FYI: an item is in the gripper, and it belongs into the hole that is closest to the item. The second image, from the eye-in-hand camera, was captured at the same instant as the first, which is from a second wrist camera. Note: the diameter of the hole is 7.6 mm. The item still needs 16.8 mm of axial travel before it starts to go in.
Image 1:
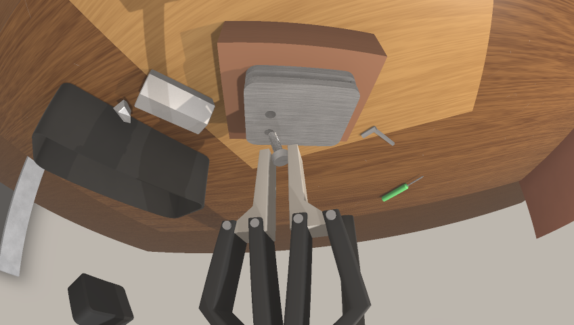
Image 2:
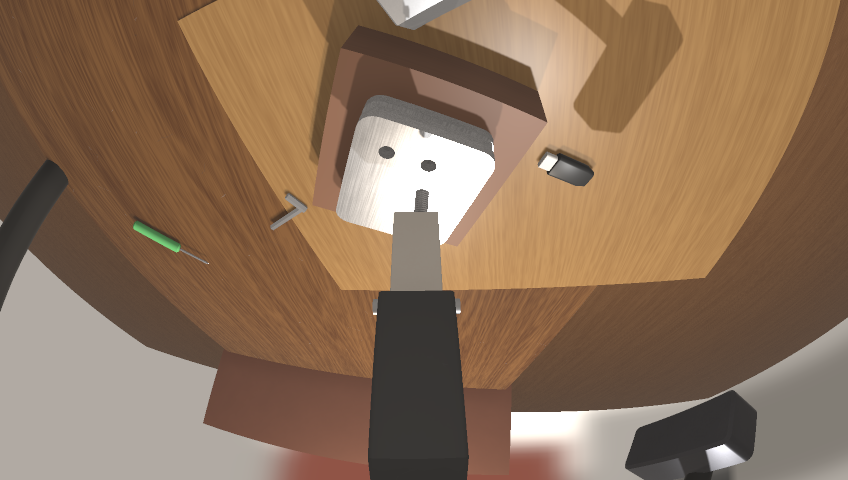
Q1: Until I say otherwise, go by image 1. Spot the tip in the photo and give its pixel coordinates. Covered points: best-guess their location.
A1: [272, 134]
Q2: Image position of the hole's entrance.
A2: [270, 114]
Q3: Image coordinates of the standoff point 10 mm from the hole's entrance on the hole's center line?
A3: [270, 125]
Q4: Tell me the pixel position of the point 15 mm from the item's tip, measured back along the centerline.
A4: [278, 151]
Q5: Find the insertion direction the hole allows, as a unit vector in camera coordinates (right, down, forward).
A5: [-0.04, -0.86, 0.51]
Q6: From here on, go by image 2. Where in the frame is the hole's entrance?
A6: [428, 165]
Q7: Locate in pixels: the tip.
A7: [422, 192]
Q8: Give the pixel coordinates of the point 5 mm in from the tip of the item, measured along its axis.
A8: [421, 202]
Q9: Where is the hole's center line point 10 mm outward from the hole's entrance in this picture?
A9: [426, 180]
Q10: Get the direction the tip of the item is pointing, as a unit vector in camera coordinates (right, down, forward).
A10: [0.07, -0.93, 0.35]
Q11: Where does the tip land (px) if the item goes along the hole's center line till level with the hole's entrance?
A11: [426, 166]
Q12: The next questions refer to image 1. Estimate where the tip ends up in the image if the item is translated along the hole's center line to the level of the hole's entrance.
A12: [271, 115]
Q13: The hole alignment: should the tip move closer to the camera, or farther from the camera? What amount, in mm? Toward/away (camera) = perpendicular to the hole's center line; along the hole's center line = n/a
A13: 0.9 mm closer
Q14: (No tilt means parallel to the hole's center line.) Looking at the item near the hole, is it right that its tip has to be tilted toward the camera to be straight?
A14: Yes
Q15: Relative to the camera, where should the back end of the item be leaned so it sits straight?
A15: Away from the camera
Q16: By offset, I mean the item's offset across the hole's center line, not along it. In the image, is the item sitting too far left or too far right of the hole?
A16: Right
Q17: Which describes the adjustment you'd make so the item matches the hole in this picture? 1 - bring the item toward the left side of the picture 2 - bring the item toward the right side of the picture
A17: 1
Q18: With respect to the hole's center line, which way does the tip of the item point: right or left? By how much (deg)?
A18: 16° left
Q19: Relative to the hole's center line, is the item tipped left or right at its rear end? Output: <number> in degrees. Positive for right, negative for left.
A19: 16
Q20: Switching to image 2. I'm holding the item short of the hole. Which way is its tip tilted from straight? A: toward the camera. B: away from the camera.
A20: A
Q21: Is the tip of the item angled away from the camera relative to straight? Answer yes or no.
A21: no
